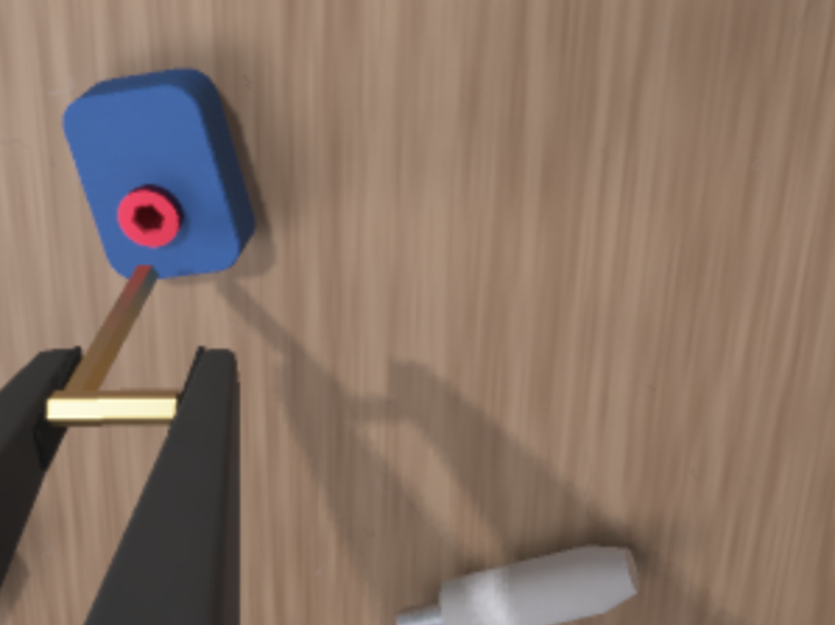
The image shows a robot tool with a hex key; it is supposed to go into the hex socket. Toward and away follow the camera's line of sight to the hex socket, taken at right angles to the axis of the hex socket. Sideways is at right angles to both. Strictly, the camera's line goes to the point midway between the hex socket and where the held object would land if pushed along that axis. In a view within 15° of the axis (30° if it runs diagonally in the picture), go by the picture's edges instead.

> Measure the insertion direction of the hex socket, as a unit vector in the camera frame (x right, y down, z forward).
[0.10, -0.36, 0.93]

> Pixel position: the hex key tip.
[146, 275]

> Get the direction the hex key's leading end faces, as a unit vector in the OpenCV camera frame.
[-0.04, -0.30, 0.95]

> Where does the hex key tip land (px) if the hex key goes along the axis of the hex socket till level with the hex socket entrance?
[158, 258]

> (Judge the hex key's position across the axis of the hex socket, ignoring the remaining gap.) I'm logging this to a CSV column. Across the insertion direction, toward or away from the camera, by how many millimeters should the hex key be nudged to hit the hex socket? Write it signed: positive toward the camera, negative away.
4.9

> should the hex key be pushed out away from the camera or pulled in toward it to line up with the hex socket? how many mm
pulled in toward the camera, 4.9 mm

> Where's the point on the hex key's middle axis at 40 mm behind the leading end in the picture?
[68, 414]

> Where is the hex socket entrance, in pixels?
[148, 219]

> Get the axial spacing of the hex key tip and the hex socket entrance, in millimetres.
5.6 mm

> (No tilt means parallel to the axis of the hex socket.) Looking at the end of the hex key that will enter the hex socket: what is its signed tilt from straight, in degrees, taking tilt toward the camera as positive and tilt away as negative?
-7.6°

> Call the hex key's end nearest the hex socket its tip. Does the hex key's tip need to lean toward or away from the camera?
It needs to lean toward the camera.

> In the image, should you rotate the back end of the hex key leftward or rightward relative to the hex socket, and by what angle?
Leftward, 4.0°

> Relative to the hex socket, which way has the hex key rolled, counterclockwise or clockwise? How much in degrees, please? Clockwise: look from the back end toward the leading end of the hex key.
Can't tell exactly from this view: probably between 36.0° clockwise and 8.0° clockwise. A closer look or another angle would help.
